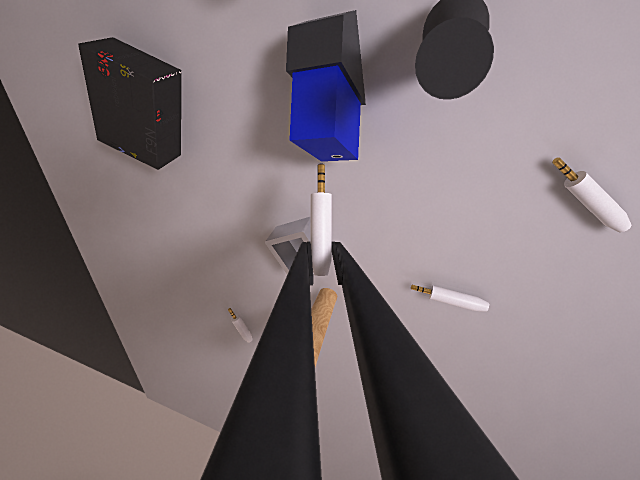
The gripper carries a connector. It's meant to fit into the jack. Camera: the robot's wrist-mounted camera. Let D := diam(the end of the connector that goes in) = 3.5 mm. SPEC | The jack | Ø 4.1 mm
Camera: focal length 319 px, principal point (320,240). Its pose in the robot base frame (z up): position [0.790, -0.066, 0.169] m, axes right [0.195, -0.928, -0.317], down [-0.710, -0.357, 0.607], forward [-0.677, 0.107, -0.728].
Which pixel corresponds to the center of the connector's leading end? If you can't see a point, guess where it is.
(321,164)
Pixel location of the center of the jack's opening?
(336,156)
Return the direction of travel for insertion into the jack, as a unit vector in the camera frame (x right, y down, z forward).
[0.05, -1.00, -0.01]
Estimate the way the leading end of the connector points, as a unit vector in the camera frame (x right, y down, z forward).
[0.00, -1.00, 0.03]
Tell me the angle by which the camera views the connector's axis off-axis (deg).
75
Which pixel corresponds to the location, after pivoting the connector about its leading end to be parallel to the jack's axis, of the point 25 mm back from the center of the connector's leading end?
(318,218)
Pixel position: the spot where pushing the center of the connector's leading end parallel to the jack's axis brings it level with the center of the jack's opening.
(321,149)
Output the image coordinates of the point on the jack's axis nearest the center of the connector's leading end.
(336,170)
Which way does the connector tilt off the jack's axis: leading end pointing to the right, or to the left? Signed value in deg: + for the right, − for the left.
-3
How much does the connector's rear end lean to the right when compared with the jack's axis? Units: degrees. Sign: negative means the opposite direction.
3
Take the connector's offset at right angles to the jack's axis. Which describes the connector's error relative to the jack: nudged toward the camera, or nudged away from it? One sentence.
It's nudged toward the camera.
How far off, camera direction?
12.1 mm too close to the camera.
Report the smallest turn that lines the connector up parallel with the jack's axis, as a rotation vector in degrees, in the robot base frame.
[-1, -2, -3]
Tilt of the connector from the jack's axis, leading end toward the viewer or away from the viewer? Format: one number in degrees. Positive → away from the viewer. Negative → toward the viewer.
2
